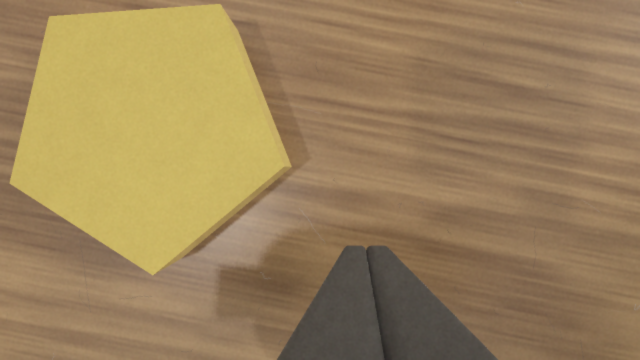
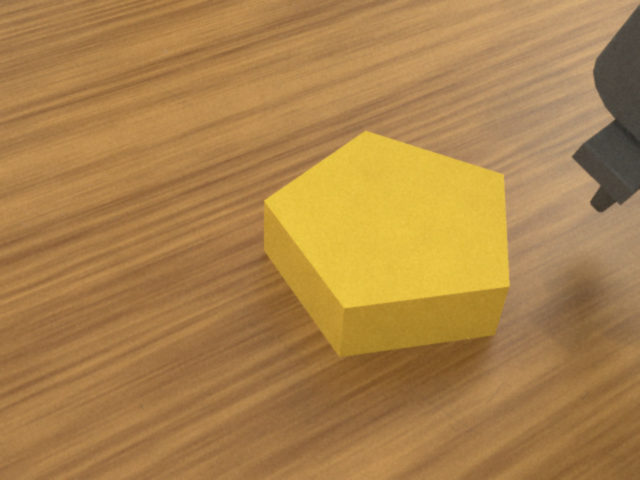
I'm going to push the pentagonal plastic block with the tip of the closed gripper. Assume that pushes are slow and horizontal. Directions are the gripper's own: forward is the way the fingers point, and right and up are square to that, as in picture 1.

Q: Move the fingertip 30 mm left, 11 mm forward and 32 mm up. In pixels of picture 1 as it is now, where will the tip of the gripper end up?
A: [259, 135]

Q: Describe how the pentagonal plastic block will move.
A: It slides, and turns counterclockwise by about 10° (seen from above).
